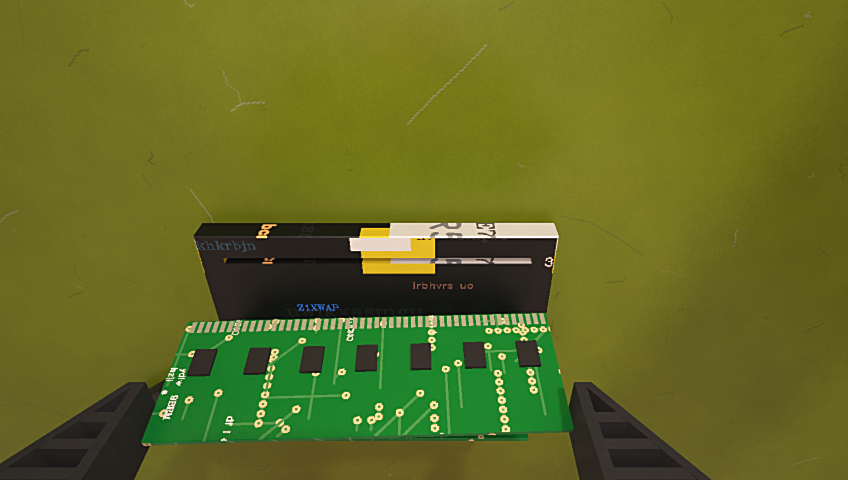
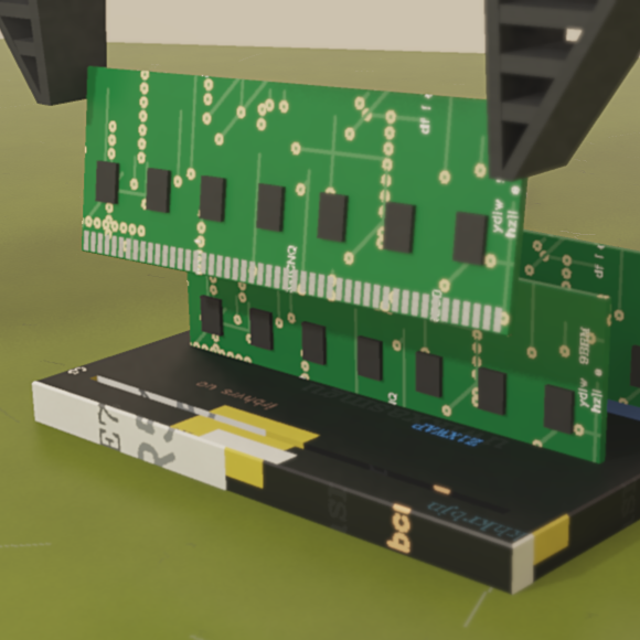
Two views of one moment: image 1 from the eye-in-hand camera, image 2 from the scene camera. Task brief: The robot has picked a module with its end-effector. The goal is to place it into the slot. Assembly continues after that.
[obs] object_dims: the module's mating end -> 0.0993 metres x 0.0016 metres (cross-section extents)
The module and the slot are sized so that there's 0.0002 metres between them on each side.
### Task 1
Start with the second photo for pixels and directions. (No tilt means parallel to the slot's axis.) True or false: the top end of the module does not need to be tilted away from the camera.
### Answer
True
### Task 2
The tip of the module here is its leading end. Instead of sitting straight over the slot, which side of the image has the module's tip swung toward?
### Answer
Left
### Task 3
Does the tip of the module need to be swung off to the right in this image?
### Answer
Yes.
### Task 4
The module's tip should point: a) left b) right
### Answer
b
